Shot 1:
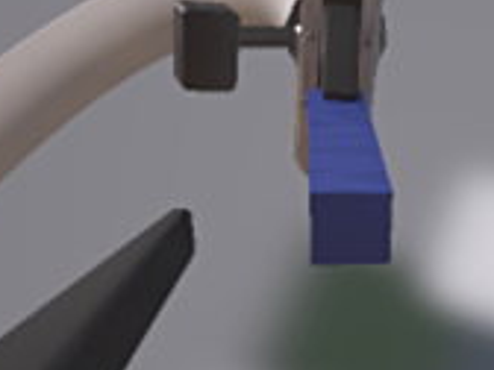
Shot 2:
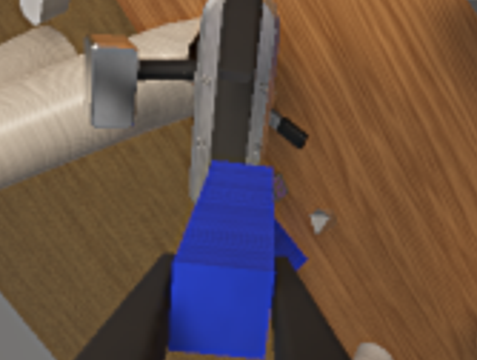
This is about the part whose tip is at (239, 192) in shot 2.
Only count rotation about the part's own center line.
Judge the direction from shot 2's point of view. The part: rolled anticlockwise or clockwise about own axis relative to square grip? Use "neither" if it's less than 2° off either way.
clockwise
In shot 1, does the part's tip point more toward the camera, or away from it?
toward
